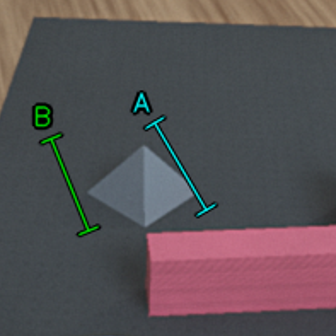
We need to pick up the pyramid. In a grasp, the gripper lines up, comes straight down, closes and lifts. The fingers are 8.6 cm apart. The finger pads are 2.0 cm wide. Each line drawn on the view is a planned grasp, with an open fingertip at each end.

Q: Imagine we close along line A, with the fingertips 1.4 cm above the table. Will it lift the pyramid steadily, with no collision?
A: No.
